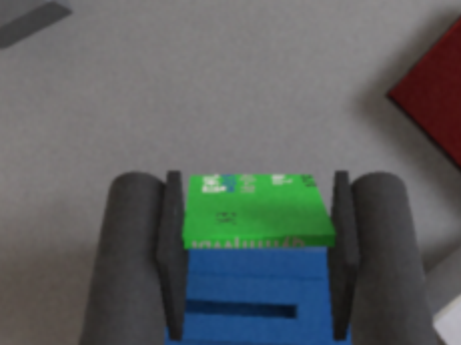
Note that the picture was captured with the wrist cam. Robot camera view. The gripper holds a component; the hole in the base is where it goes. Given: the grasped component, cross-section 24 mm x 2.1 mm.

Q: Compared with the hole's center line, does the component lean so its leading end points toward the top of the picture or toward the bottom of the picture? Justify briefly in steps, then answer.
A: Leading end at [251, 179]
30 mm back along its center line: [259, 237]
If it were straight, that would be at [249, 197]
The difference has a component of 41.0 px toward the bottom of the picture
At about 6.31 px/mm, that's 41.0 / 6.31 = 6.5 mm
Its rear end leans asin(6.5 / 30) = 13° that way, so its leading end points toward the top of the picture
=> Up
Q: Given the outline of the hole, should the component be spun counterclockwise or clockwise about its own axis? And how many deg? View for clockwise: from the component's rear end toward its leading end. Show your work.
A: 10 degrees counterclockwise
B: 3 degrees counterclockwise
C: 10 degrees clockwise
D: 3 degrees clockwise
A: Across its leading end, its midline runs from [190, 180] to [311, 178]
Matched to the hole, that would run from [190, 177] to [311, 181]
So it's rolled about 3° counterclockwise
=> D
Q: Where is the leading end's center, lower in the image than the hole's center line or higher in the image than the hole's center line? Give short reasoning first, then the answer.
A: Leading end at [251, 179], hole at [237, 310]
Gap along the axis ≈ 6.9 mm
Pushed straight in, it lands at [251, 176]
Its miss has a component of 134.0 px toward the top of the picture
Scale that way ≈ 4.68 px/mm
Offset = 134.0 / 4.68 = 28.6 mm
=> Higher
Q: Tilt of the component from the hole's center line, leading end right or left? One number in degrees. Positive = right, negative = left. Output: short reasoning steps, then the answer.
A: Leading end at [251, 179]
30 mm back along its center line: [259, 237]
If it were straight, that would be at [249, 197]
The difference has a component of 10.0 px right
At about 6.37 px/mm, that's 10.0 / 6.37 = 1.6 mm
Its rear end leans asin(1.6 / 30) = 3° that way, so its leading end points left
=> -3
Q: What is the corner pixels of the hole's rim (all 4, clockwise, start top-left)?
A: [179, 300], [295, 305], [295, 319], [179, 313]
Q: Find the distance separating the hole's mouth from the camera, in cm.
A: 15.3 cm
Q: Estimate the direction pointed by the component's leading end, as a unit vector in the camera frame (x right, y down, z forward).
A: [-0.05, -0.32, 0.95]
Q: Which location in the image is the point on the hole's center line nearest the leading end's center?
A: [236, 319]
